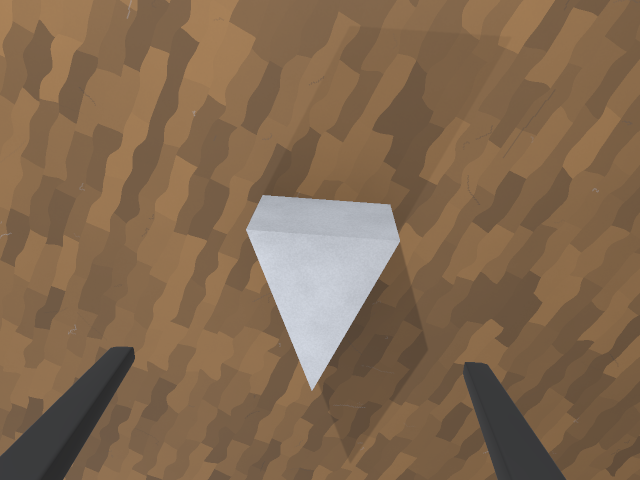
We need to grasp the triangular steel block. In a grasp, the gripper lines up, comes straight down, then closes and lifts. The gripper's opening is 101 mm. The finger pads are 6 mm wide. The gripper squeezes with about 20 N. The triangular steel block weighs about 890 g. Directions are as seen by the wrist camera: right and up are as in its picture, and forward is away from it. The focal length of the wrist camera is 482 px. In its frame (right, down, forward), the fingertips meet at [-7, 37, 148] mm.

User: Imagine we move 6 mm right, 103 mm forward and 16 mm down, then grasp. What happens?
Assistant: It slips out of the fingers as they lift.
